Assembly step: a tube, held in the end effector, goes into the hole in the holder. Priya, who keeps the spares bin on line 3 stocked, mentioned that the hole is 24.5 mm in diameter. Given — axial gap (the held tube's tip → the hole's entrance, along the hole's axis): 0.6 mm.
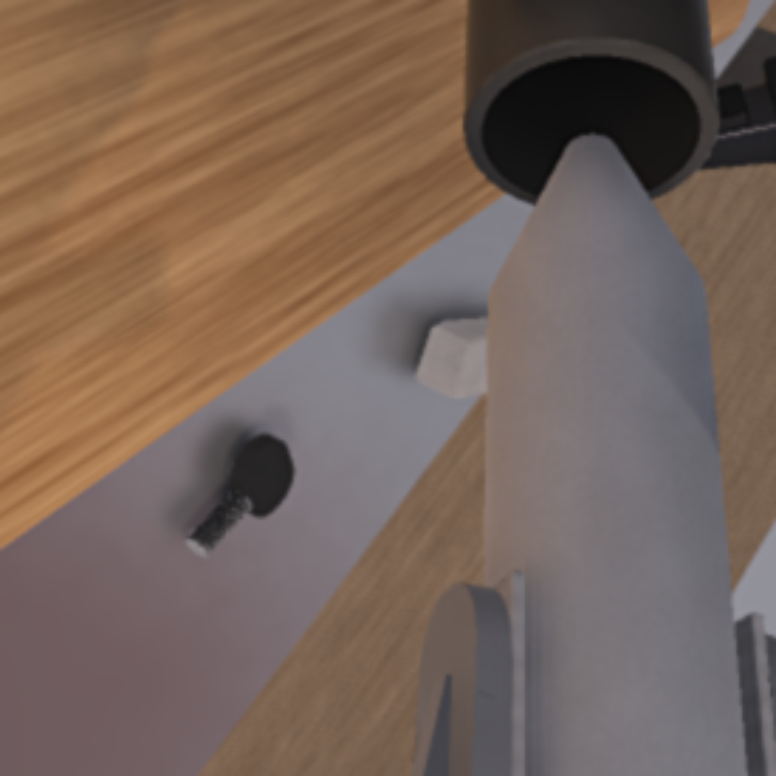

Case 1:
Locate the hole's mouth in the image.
(590,135)
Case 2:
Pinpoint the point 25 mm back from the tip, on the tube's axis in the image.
(597,339)
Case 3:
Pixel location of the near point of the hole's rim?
(588,55)
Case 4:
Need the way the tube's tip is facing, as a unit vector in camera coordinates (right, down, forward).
[0.00, -0.88, 0.48]
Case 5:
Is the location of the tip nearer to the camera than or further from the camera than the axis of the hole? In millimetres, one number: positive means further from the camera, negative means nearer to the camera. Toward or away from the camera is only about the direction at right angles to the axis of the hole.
2.1
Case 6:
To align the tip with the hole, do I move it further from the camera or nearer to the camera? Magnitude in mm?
nearer, 2.1 mm
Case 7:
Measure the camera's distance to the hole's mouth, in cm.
14.3 cm
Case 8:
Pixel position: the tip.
(591,151)
